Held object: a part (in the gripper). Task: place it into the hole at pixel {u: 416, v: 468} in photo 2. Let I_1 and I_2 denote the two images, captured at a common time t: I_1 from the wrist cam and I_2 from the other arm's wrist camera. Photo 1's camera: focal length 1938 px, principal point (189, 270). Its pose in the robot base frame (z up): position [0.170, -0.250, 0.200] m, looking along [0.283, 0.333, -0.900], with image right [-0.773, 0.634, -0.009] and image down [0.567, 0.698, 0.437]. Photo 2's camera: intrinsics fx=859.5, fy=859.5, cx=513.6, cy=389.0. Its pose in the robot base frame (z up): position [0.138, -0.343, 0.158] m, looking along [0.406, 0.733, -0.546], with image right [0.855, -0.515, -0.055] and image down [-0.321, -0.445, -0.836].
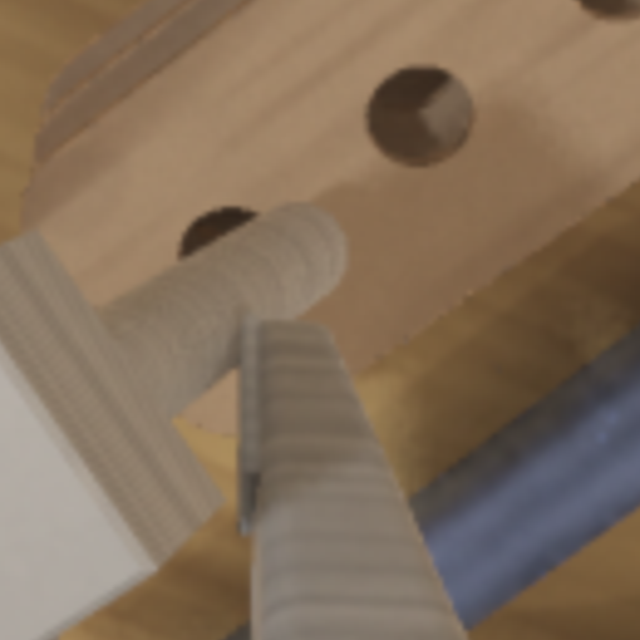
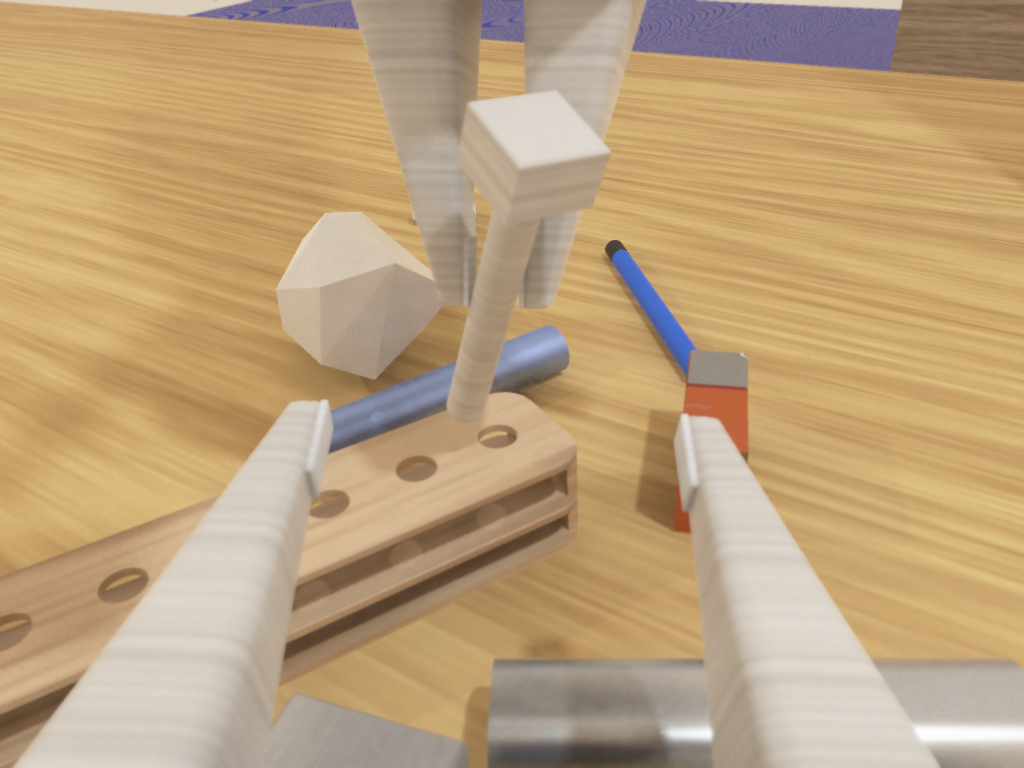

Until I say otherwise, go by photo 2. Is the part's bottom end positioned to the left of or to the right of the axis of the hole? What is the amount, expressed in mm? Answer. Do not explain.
13.6 mm right
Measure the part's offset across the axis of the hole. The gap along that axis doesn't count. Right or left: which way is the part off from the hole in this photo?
It's off to the right.
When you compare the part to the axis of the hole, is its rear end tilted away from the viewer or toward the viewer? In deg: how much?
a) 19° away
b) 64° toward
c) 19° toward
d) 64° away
c
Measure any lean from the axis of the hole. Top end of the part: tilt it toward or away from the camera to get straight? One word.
away
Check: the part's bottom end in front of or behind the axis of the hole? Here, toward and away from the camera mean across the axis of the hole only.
behind
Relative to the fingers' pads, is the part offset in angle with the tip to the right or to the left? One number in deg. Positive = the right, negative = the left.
-18
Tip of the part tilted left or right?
Left
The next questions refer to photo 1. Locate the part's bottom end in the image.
(298, 251)
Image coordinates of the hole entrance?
(420, 117)
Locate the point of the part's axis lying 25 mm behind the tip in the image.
(218, 306)
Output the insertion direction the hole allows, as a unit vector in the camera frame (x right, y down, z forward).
[0.01, -0.44, 0.90]
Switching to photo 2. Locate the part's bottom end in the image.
(465, 407)
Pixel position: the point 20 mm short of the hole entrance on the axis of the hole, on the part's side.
(406, 400)
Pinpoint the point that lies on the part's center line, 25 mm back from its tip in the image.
(483, 337)
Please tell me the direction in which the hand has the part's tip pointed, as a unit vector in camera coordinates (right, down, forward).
[-0.20, 0.63, 0.75]
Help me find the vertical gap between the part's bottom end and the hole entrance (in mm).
13.4
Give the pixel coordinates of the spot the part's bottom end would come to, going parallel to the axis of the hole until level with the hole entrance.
(469, 451)
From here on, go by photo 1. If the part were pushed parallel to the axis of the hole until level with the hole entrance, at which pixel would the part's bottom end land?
(292, 192)
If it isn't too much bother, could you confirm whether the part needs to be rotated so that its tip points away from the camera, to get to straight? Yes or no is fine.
No
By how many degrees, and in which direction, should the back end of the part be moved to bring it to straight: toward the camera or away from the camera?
18°, away from the camera
